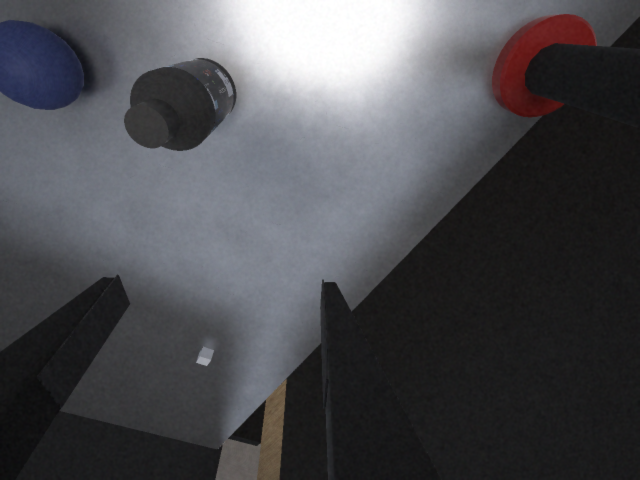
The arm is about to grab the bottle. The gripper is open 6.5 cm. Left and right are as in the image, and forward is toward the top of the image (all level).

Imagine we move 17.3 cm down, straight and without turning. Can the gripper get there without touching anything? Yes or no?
Yes

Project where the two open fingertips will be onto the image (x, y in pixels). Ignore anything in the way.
[232, 138] and [315, 141]

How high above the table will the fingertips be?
11.4 cm
